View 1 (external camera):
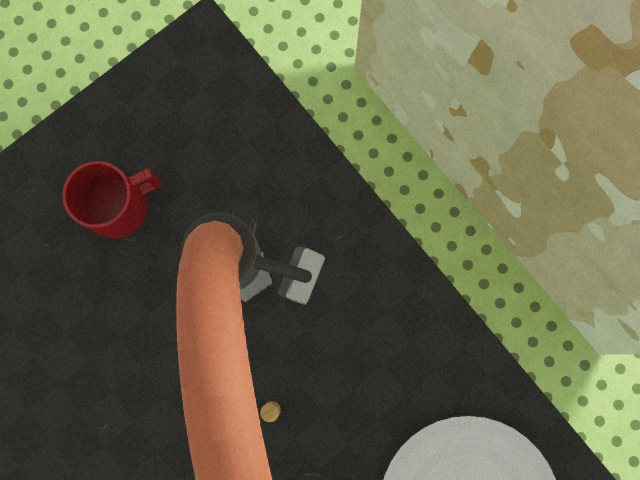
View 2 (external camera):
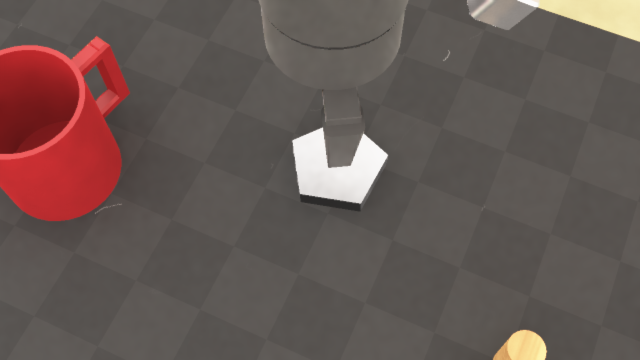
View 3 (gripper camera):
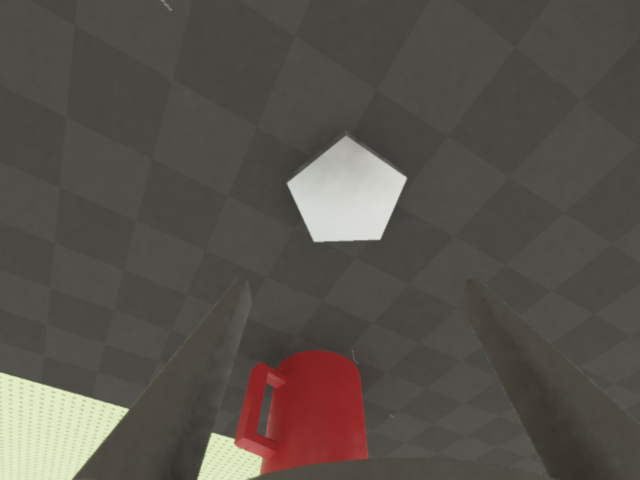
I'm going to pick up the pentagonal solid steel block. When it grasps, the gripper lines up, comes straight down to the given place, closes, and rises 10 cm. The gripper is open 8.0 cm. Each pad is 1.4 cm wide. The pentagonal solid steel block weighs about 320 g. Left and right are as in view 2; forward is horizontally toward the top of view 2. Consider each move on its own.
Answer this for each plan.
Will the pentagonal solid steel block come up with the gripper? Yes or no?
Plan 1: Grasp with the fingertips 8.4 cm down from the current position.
Yes
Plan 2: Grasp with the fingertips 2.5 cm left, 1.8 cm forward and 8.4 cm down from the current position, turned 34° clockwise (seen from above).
No
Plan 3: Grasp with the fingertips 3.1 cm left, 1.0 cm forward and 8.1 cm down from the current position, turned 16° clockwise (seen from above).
No
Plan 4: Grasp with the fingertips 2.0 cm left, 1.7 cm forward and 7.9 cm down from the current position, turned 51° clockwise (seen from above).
No
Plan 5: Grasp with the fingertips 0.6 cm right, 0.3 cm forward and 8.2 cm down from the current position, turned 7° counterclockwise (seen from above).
Yes
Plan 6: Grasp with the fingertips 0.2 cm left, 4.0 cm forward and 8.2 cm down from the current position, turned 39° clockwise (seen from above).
No
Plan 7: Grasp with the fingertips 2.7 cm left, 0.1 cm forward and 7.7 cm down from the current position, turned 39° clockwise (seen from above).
No
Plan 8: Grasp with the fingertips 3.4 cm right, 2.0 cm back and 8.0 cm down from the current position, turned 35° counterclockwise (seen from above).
No
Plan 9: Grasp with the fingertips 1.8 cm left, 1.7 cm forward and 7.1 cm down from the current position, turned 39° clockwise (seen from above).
No
